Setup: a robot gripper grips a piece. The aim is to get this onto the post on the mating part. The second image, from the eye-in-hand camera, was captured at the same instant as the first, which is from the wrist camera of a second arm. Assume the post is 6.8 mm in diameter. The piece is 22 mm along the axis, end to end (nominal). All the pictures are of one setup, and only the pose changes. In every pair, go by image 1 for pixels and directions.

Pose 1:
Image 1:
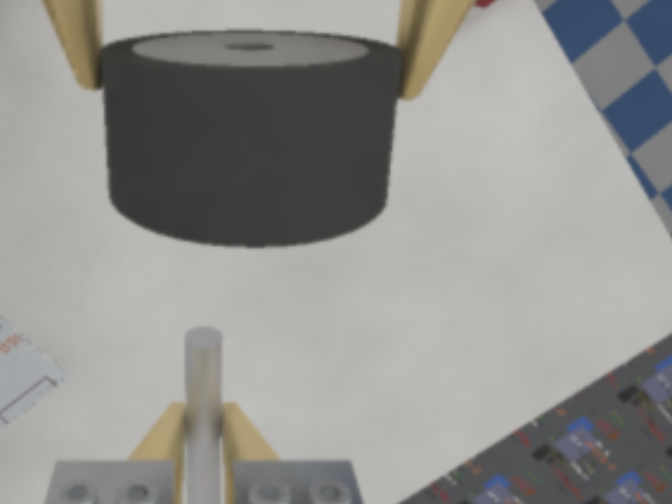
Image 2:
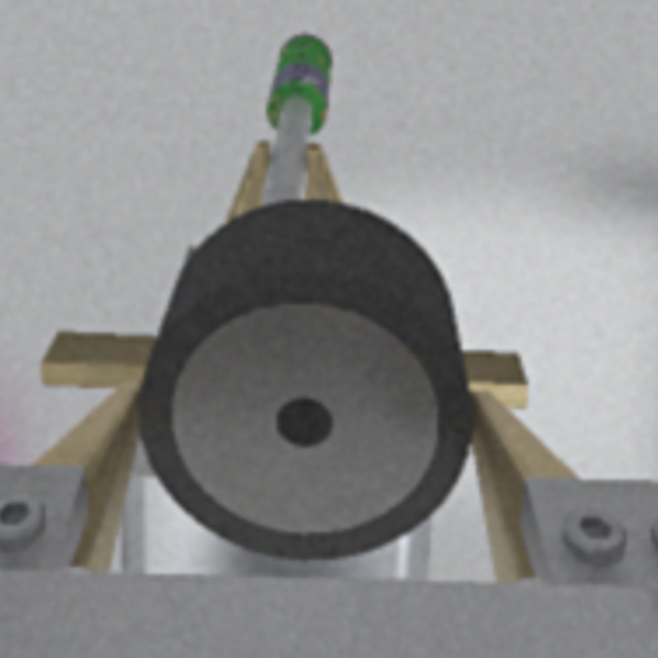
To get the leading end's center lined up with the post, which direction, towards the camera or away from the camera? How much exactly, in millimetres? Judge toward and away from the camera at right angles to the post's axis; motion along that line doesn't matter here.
6.2 mm away
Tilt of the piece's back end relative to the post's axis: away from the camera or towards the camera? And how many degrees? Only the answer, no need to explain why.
0.3° away
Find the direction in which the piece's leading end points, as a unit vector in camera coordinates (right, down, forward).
[0.00, 0.94, 0.35]

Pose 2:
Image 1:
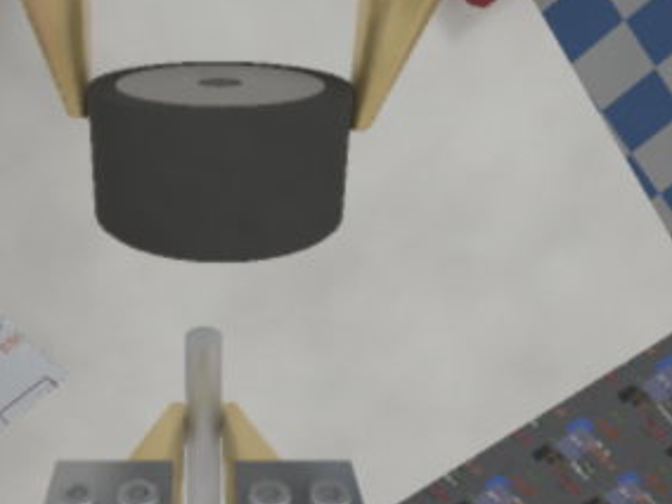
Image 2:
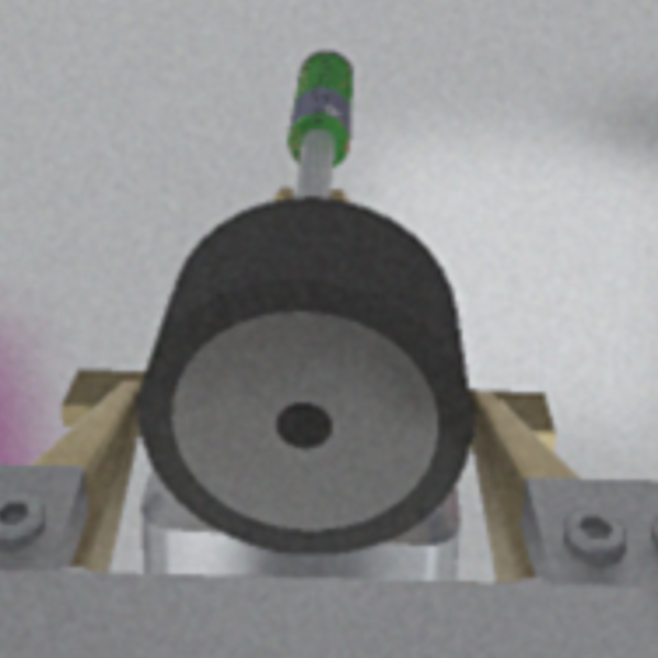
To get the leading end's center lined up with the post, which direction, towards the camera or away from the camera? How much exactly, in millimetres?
3.6 mm towards
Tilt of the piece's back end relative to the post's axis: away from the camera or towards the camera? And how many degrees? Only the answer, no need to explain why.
0.0°
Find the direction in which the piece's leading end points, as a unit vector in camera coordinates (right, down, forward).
[0.00, 0.94, 0.35]

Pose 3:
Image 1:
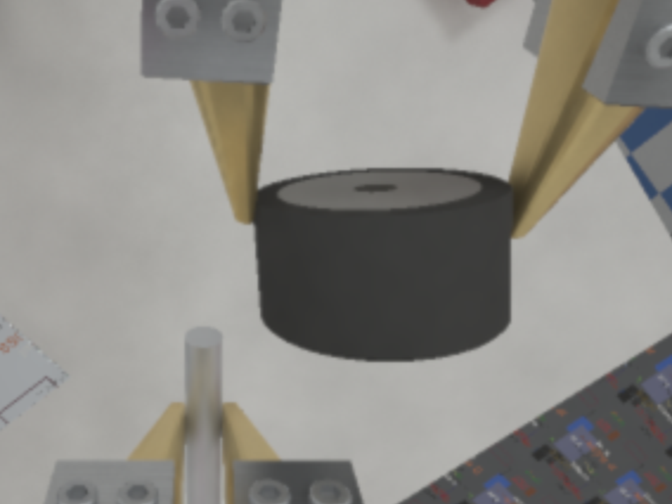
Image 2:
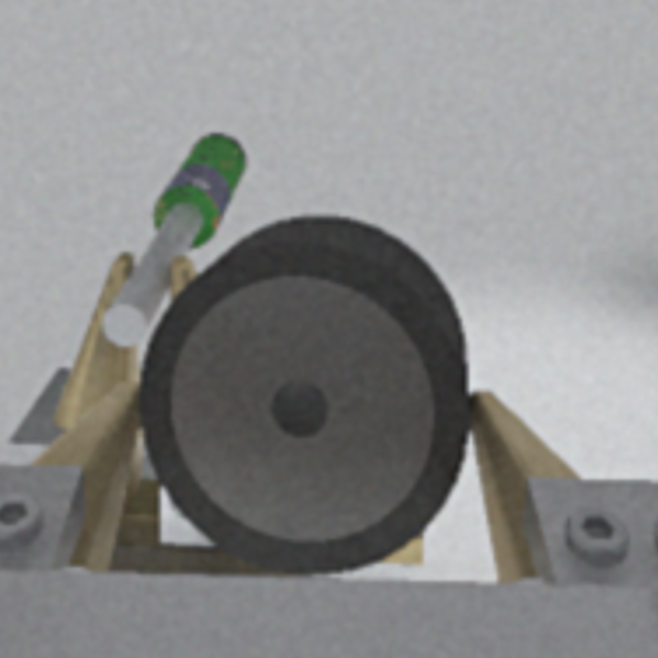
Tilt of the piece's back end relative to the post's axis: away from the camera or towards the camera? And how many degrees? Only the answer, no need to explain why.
9.1° away
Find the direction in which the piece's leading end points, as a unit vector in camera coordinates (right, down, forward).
[0.08, 0.98, 0.19]

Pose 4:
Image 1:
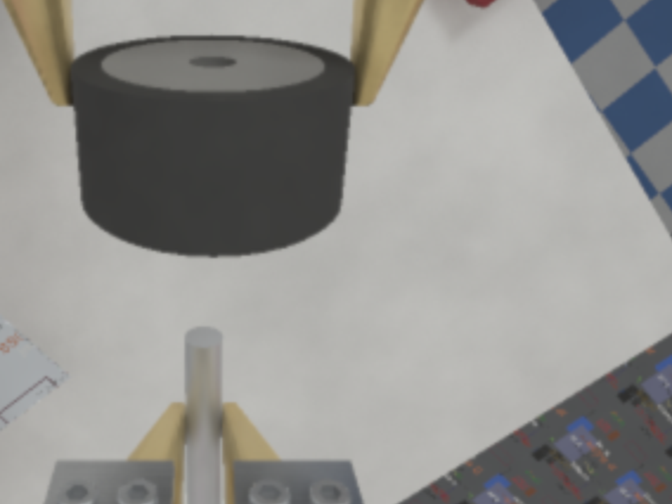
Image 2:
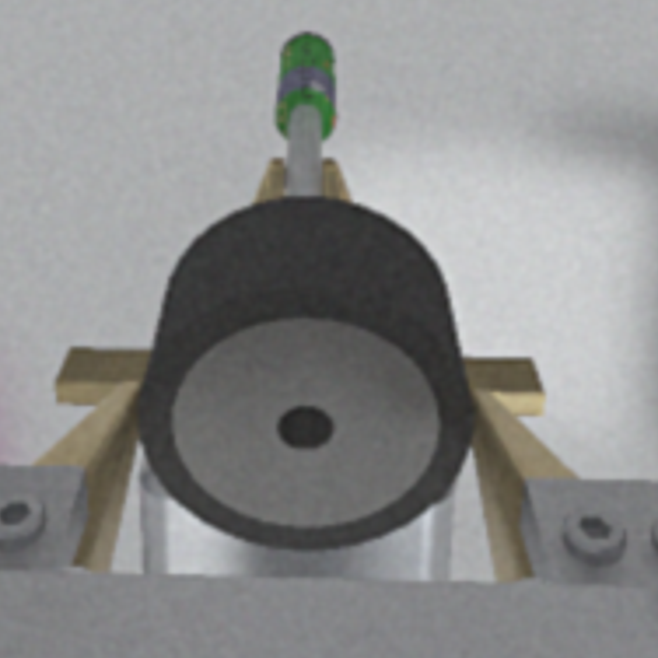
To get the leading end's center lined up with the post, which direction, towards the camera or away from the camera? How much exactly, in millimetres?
0.6 mm away
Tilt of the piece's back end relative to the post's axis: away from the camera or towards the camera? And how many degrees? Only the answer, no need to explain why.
3.7° towards
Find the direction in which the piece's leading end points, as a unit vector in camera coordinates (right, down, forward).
[0.00, 0.91, 0.41]
